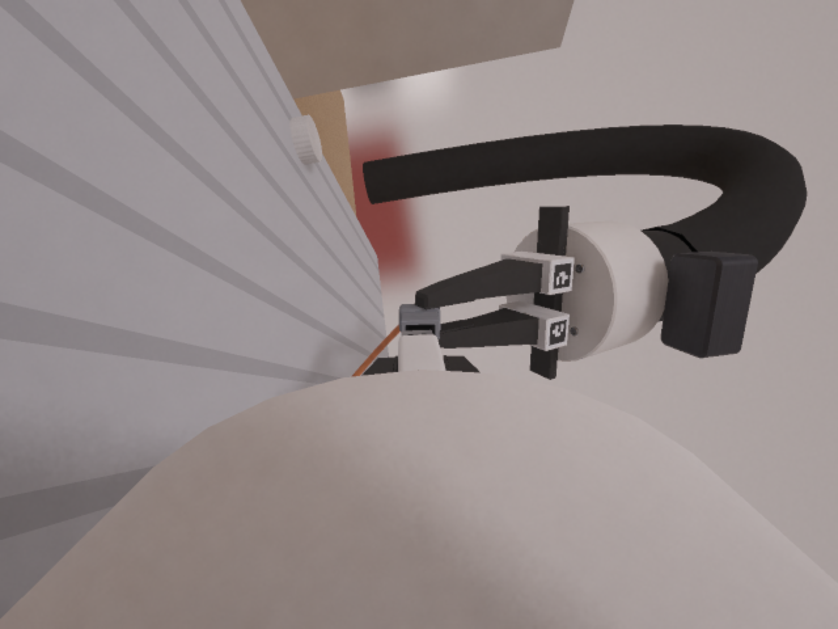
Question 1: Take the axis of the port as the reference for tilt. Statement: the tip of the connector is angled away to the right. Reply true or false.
false
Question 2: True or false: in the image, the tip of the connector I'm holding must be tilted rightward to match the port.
True
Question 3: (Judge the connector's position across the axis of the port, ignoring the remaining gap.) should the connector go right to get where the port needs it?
yes
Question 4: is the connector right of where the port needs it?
no
